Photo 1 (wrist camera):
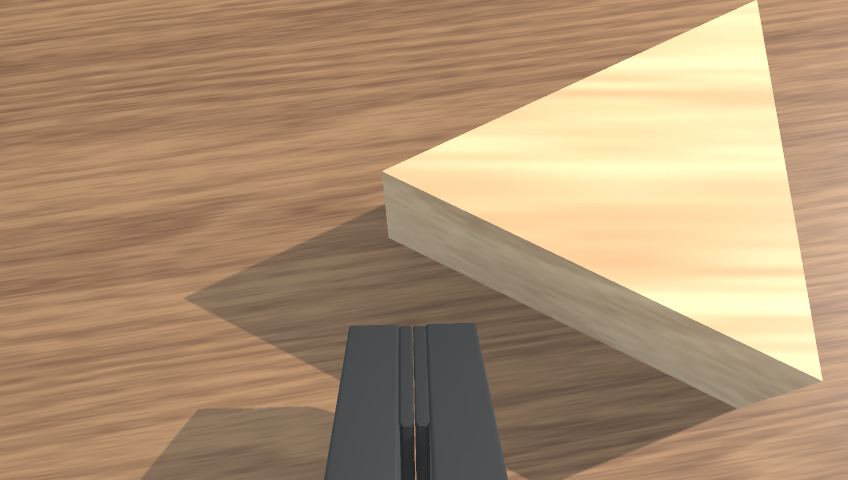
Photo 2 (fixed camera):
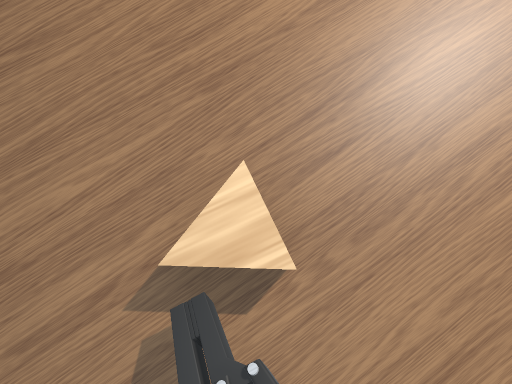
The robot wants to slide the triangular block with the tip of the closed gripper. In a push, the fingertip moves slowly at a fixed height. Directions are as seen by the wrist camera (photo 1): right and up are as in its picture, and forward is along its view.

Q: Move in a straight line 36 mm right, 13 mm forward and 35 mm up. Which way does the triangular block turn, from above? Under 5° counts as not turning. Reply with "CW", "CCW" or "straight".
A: CW

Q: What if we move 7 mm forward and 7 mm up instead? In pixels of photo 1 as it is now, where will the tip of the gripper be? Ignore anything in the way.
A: (413, 311)

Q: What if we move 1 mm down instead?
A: (413, 366)
